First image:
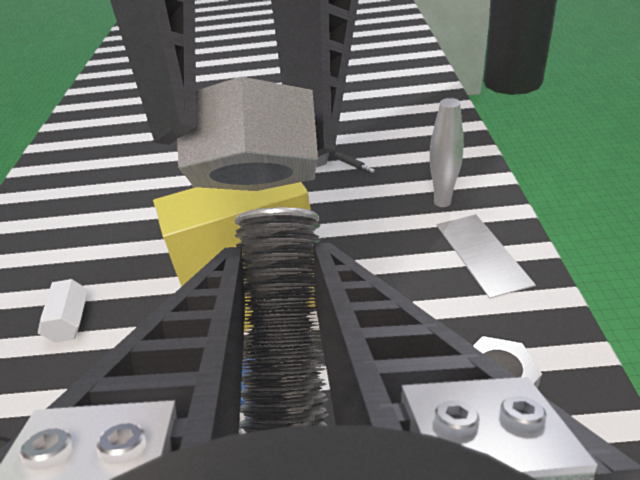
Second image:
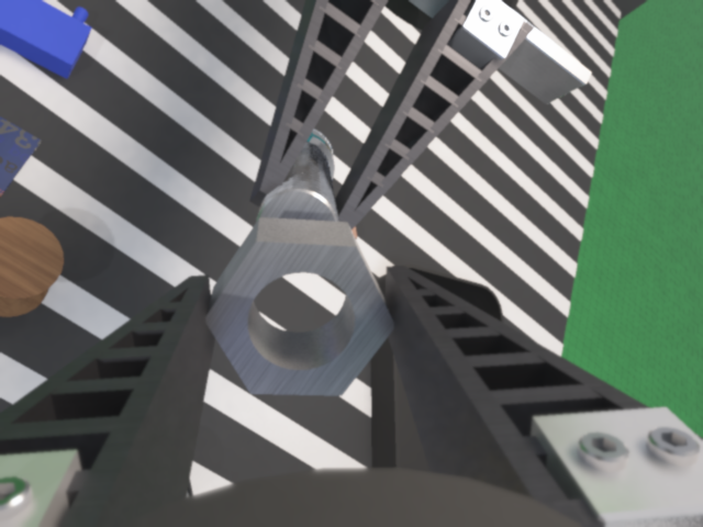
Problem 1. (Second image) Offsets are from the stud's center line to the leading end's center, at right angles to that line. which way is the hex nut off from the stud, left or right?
right
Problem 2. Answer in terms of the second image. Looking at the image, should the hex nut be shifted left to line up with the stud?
Yes
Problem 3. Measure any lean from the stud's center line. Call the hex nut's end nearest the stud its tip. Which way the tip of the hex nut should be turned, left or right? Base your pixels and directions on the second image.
It should be turned to the right.
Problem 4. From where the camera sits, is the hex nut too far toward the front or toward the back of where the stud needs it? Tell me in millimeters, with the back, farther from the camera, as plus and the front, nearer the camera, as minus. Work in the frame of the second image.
+12 mm
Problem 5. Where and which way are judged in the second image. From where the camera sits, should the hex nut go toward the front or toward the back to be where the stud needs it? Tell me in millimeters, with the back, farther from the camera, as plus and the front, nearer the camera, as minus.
-12 mm
